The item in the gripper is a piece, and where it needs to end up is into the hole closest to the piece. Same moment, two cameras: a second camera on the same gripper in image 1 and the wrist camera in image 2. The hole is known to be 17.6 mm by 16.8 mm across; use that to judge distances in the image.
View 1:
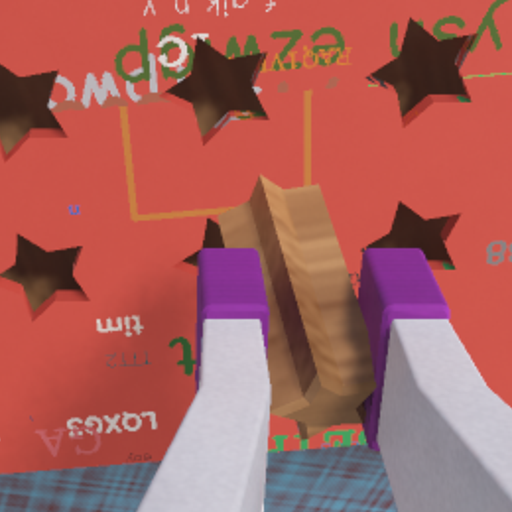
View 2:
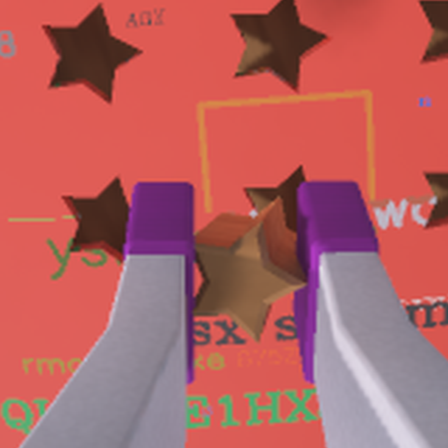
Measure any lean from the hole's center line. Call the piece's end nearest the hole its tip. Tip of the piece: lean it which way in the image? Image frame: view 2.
Left
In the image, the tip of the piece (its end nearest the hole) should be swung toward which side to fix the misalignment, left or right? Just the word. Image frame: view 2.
left
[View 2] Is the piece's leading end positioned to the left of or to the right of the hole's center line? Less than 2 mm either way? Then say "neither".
left
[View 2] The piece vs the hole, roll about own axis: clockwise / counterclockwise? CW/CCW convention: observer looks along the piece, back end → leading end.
clockwise
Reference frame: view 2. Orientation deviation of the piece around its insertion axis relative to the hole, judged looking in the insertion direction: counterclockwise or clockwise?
clockwise
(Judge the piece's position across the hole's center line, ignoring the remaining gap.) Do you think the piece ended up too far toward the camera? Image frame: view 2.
Yes
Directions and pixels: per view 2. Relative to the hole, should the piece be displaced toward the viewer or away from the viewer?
Away from the viewer
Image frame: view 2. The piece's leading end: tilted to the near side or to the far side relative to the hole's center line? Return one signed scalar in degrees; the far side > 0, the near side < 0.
18
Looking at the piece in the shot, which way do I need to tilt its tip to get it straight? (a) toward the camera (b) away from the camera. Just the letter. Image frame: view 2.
a
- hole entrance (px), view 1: (219, 90)
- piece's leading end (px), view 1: (269, 206)
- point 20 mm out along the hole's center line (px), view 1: (230, 148)
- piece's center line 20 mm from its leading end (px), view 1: (302, 320)
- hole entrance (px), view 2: (287, 213)
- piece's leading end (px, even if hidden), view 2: (263, 242)
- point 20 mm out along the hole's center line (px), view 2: (294, 263)
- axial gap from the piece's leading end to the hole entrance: 25.5 mm
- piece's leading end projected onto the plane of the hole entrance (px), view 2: (258, 180)
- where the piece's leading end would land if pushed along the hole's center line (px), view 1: (250, 127)
